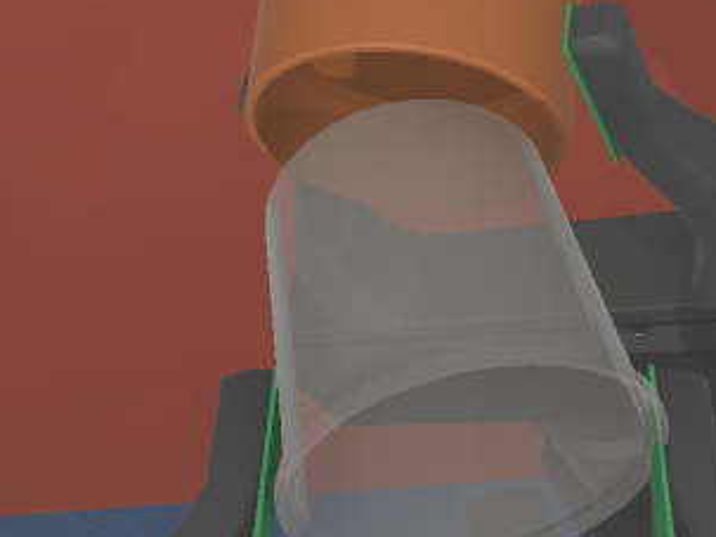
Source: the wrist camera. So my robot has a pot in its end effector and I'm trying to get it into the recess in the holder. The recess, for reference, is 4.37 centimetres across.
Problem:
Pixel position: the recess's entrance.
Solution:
(407, 140)
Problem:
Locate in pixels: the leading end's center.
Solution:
(407, 212)
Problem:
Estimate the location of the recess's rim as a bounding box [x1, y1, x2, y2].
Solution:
[253, 52, 560, 209]
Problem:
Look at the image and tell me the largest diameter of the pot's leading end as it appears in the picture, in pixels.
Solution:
285 px
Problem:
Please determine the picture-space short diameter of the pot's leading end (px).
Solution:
199 px
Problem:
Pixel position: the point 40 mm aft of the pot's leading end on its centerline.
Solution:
(465, 442)
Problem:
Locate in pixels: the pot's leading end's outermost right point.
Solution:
(543, 203)
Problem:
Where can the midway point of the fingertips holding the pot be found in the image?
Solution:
(463, 382)
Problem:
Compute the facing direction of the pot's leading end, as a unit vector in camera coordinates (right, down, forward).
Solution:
[-0.20, -0.82, 0.53]
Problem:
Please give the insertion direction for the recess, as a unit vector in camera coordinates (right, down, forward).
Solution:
[0.09, -0.96, 0.25]
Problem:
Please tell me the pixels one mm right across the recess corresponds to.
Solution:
7.1
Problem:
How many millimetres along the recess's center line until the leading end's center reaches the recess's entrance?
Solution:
9.0 mm
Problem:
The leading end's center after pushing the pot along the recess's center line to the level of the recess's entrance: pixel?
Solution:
(413, 156)
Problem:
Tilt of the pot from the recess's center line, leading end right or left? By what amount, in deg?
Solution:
Left, 14.7°
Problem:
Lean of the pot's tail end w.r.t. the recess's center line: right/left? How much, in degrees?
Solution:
Right, 14.7°
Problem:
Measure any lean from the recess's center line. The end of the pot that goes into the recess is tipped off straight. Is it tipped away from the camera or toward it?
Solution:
away
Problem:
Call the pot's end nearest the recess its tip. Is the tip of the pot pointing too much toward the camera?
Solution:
No
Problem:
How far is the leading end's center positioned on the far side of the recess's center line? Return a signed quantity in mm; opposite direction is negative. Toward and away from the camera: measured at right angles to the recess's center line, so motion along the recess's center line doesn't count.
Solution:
4.4
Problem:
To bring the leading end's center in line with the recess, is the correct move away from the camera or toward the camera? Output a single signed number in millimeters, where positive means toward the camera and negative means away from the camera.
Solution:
4.4
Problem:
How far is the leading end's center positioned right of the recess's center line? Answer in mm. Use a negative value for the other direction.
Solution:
1.1
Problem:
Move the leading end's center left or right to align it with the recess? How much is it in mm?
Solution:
Left, 1.1 mm
